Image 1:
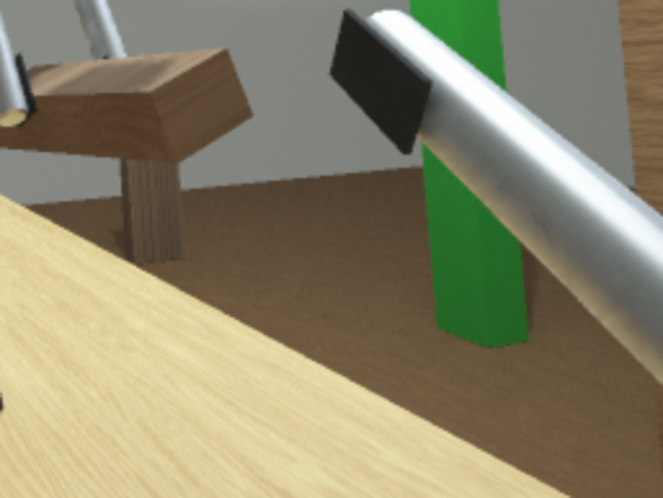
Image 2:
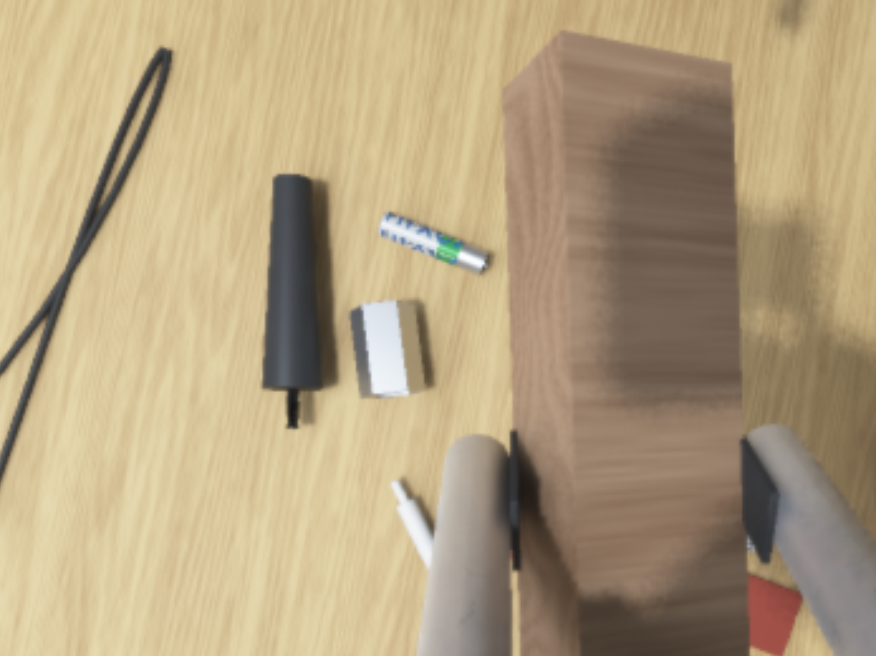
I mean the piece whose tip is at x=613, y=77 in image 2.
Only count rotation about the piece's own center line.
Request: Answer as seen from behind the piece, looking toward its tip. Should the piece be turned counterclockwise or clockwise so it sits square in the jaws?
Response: Counterclockwise
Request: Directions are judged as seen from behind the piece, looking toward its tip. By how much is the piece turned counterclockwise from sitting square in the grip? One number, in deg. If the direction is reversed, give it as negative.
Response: -24.5
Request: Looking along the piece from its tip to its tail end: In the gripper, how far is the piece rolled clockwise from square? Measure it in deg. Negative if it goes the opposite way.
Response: -24.5
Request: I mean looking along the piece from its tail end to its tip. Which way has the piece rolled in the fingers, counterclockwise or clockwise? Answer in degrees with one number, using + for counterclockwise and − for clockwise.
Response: -24.5
